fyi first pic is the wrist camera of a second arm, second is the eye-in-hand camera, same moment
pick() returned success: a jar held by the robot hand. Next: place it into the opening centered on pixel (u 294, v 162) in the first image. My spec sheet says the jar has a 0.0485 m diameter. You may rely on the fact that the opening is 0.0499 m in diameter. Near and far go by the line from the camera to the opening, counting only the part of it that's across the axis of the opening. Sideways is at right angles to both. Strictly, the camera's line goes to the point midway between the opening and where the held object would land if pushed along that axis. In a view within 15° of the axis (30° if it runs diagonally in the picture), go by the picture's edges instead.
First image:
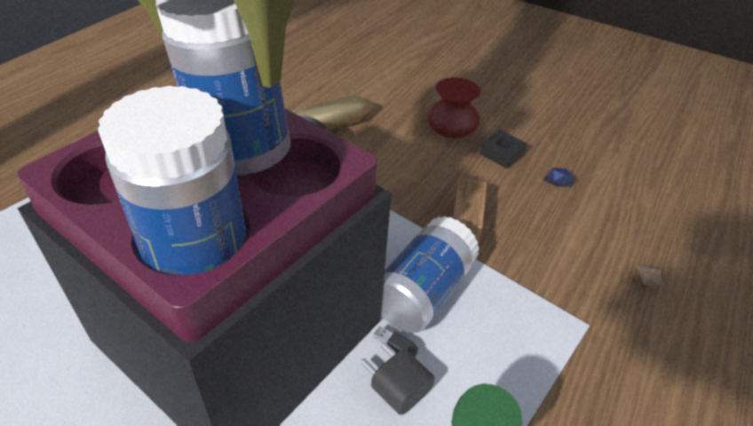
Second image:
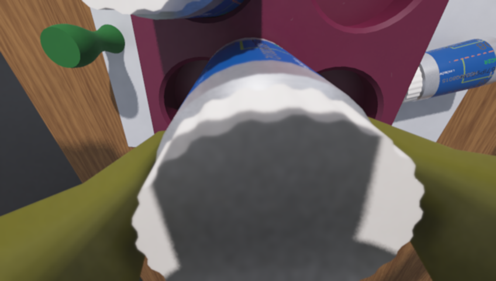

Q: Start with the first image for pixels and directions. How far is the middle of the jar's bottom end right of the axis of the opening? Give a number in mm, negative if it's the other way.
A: -25
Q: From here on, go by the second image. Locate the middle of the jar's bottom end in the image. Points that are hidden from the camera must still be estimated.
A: [250, 90]
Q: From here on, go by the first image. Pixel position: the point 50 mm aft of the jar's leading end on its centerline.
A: [225, 64]
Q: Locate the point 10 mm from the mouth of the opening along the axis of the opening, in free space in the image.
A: [293, 148]
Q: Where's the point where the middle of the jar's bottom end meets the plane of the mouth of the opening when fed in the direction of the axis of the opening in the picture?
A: [246, 156]
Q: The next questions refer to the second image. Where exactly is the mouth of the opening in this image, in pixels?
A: [207, 108]
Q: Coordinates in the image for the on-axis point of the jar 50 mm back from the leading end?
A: [259, 141]
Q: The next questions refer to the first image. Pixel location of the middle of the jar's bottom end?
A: [245, 150]
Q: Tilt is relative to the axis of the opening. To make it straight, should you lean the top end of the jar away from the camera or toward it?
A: toward
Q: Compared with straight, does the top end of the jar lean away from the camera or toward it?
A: away
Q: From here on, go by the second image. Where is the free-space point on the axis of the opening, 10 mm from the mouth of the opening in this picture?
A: [203, 115]
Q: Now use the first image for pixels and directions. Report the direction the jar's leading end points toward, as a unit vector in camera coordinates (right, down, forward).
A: [0.04, 0.75, 0.66]
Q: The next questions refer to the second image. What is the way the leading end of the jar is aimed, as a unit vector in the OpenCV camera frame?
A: [-0.05, -0.51, 0.86]
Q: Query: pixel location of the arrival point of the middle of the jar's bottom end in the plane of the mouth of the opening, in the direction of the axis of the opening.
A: [250, 88]
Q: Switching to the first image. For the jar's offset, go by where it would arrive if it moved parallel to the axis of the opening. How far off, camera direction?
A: 9 mm too far from the camera.
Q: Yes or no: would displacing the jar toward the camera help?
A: Yes
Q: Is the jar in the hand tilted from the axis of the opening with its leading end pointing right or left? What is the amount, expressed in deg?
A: right, 4 deg
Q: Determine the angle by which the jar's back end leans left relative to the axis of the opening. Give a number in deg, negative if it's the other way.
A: 4
